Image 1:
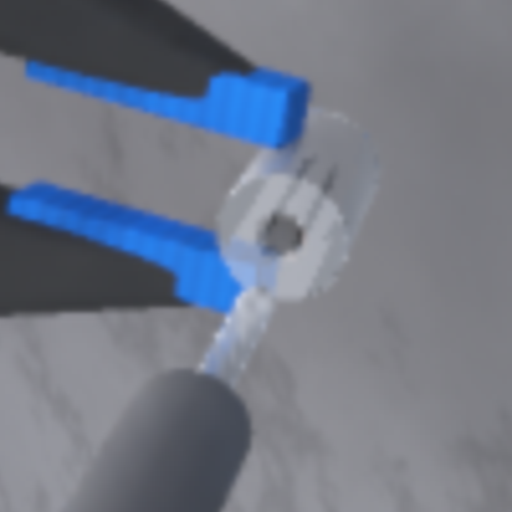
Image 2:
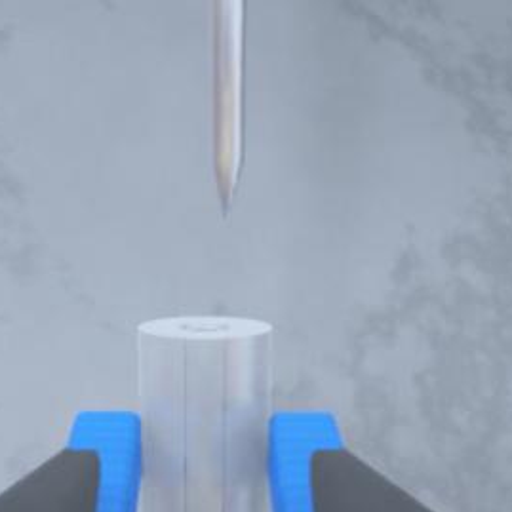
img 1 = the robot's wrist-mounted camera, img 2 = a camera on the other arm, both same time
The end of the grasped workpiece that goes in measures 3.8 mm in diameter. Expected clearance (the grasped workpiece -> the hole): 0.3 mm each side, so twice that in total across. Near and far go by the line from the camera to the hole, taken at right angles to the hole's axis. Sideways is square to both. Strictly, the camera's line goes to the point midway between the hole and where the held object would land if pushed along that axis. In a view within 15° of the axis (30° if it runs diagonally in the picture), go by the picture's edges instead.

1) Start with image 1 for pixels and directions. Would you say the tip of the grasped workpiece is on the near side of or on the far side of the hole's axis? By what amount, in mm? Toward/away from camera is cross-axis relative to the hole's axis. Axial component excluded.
1.8 mm to the far side
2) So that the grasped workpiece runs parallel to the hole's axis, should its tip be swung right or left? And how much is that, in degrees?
0 deg
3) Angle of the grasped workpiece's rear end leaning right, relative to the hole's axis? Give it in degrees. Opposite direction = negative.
0
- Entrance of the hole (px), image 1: [282, 237]
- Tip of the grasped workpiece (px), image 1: [265, 287]
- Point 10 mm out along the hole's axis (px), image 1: [266, 265]
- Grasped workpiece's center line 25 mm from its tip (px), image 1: [221, 368]
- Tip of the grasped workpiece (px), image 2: [225, 220]
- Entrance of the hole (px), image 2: [205, 326]
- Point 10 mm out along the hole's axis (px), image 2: [205, 229]
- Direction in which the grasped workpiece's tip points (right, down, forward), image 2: [0.00, 0.95, 0.31]
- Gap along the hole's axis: 11.0 mm
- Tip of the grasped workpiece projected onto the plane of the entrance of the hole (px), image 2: [224, 326]
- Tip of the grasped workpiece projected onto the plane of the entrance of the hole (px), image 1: [282, 256]
